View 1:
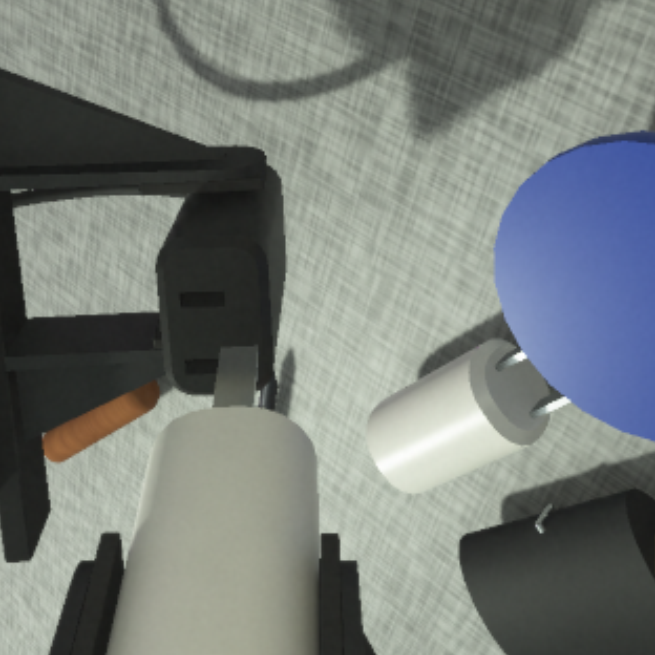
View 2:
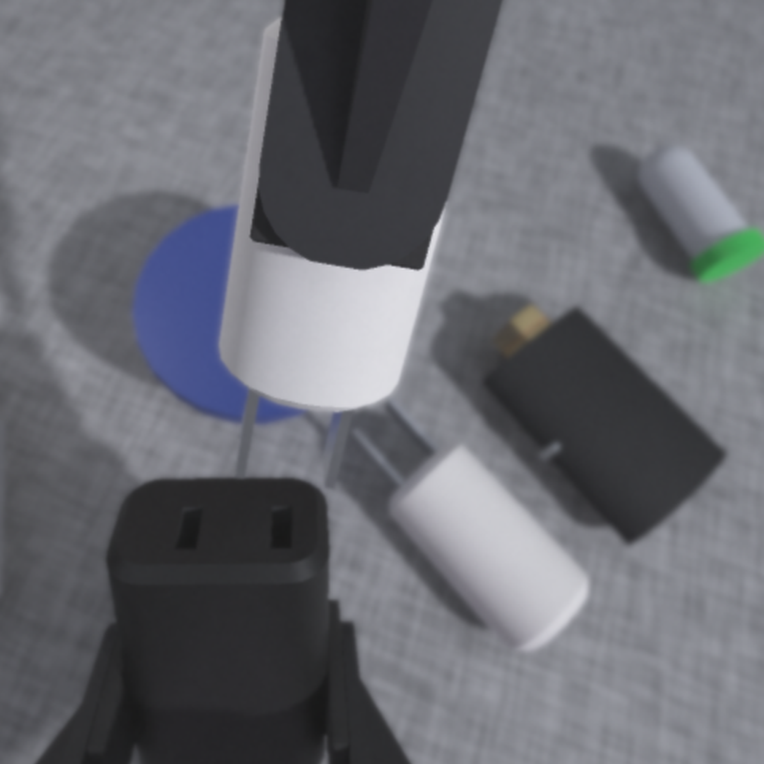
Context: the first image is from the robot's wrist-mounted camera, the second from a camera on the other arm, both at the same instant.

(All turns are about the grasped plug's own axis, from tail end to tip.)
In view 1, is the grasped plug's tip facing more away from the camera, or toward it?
away
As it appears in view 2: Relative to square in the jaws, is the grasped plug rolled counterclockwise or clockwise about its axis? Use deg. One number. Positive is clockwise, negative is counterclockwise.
-4
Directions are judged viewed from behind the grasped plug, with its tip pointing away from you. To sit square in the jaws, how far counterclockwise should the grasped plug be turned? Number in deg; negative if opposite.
-4
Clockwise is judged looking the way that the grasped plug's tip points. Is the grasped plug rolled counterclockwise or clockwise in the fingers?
counterclockwise
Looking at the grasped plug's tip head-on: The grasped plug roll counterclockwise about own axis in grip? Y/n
no
